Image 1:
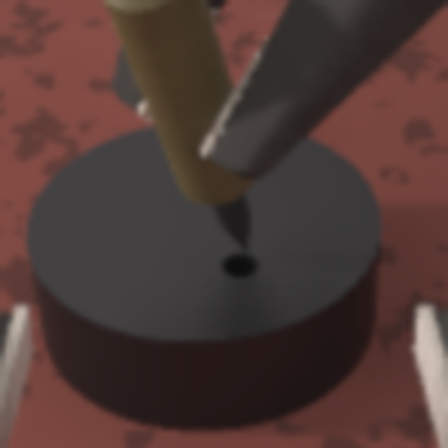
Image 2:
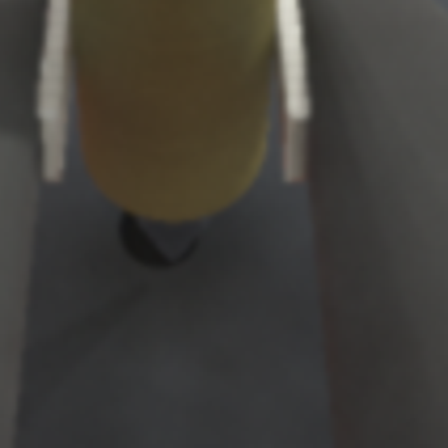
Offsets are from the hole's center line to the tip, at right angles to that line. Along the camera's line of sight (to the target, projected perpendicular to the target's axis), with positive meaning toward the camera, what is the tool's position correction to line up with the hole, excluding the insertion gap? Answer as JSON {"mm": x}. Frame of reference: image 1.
{"mm": 2.4}
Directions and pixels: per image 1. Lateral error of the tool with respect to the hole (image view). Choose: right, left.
Right
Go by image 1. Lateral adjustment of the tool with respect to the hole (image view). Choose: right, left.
Left
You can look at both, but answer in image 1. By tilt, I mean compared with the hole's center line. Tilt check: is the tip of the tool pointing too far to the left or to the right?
right
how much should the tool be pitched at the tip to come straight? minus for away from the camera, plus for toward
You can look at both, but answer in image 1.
+11.8°
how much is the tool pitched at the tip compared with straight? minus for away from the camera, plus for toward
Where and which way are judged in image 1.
-11.8°
